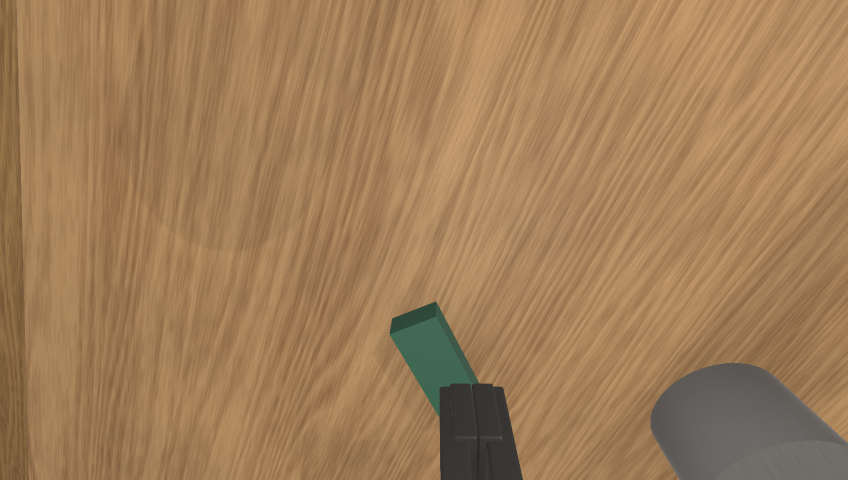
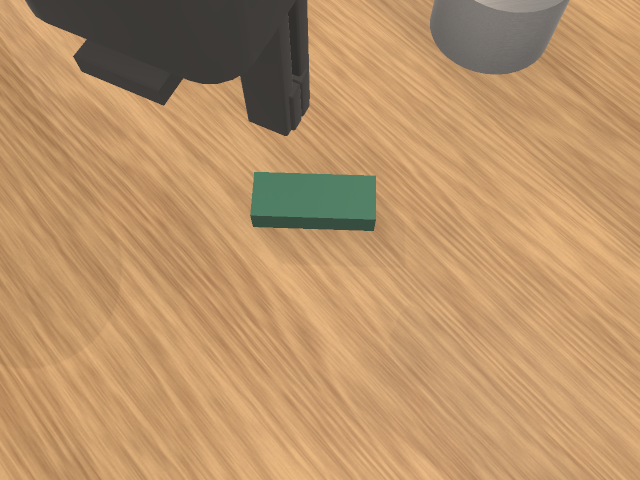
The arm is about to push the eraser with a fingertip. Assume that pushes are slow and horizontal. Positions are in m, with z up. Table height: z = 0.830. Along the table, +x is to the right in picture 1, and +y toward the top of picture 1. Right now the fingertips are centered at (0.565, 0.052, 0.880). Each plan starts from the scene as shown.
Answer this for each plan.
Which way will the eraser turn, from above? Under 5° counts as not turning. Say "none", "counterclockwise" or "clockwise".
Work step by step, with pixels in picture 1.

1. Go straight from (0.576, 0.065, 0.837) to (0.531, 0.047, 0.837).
Center of mass: (439, 363)
Path: (491, 303) to (385, 336)
Looking along the push, its line passes 0.023 m right of the center of mass.
Pushing on the right turns it counterclockwise.
Answer: counterclockwise

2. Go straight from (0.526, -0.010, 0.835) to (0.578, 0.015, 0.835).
Center of mass: (439, 363)
Path: (379, 428) to (487, 392)
Looking along the push, its line passes 0.026 m right of the center of mass.
Pushing on the right turns it counterclockwise.
Answer: counterclockwise

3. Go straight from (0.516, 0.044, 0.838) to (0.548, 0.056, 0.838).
Center of mass: (439, 363)
Path: (350, 342) to (423, 321)
Looking along the push, its line passes 0.024 m left of the center of mass.
Pushing on the left turns it clockwise.
Answer: clockwise

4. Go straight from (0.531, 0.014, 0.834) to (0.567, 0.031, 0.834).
Center of mass: (439, 363)
Path: (388, 391) to (467, 364)
Looking along the push, its line passes 0.007 m right of the center of mass.
Pushing on the right turns it counterclockwise.
Answer: counterclockwise

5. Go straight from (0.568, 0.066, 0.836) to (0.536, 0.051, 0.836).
Center of mass: (439, 363)
Path: (473, 298) to (396, 328)
Looking along the push, its line passes 0.025 m right of the center of mass.
Pushing on the right turns it counterclockwise.
Answer: counterclockwise
